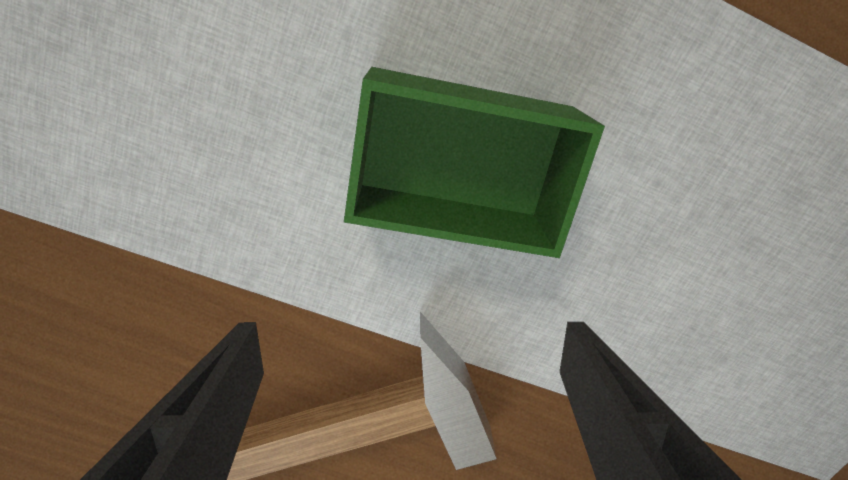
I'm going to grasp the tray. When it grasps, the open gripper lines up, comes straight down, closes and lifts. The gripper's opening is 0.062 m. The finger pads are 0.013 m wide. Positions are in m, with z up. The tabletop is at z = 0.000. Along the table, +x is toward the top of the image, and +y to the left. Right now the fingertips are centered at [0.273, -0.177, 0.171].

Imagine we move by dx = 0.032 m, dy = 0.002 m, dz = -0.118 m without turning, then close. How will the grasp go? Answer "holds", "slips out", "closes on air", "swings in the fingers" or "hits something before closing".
closes on air

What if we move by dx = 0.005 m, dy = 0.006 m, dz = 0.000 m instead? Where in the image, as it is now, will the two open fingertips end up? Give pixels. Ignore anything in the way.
[228, 329] and [537, 328]

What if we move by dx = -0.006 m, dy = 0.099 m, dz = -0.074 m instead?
[28, 231] and [213, 231]

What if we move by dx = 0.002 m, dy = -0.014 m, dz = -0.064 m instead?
[360, 218] and [553, 219]

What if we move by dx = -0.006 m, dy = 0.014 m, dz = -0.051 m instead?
[263, 259] and [468, 259]

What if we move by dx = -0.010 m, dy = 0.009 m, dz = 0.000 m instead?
[222, 387] and [514, 385]

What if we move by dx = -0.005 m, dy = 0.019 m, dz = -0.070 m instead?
[262, 231] and [447, 232]

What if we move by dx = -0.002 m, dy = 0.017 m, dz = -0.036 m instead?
[234, 273] and [463, 273]
